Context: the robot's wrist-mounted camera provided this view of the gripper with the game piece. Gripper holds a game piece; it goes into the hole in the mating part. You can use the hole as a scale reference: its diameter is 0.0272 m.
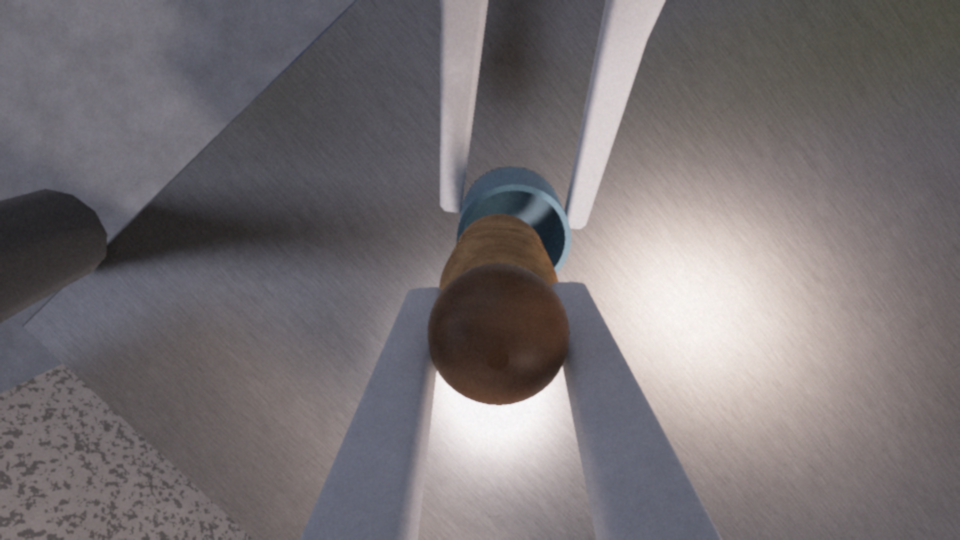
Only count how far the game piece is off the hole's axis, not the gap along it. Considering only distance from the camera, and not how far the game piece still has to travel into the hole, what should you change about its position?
Move it closer to the camera

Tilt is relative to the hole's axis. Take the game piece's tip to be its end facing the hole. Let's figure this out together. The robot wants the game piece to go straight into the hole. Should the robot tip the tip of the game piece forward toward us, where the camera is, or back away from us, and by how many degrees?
Forward toward us, 11 degrees.

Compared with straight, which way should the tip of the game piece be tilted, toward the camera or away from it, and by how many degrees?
Toward the camera, 11°

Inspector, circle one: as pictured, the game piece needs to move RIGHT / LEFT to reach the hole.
Right
